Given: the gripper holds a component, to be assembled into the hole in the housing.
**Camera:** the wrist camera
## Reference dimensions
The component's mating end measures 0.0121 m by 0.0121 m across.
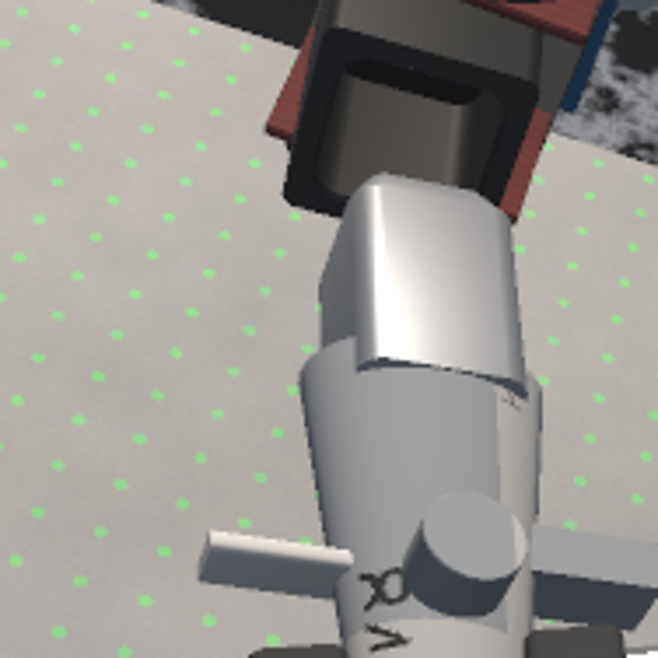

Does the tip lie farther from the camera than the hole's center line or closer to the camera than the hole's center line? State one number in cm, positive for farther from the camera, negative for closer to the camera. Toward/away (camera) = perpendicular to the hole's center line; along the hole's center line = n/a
+0.1

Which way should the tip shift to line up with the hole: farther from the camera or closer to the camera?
Closer

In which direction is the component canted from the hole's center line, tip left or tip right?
Left

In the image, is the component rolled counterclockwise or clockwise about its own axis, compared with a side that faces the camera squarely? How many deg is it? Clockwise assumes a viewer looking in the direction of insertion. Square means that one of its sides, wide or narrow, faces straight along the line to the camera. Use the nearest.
19° clockwise

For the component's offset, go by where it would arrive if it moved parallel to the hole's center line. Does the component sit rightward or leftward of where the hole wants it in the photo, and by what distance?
Rightward, 1 mm

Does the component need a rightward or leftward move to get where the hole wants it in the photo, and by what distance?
Leftward, 1 mm

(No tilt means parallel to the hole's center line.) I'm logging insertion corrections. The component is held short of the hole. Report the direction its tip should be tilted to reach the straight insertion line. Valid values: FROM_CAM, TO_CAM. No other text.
FROM_CAM

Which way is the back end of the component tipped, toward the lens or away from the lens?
Away from the lens
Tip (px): (411, 227)
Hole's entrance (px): (407, 145)
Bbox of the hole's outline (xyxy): [310, 54, 509, 230]
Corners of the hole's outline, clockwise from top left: (346, 54), (509, 100), (463, 230), (310, 189)

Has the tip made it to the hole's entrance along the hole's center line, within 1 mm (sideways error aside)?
No
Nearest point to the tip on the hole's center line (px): (398, 209)
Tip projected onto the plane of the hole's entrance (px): (419, 163)
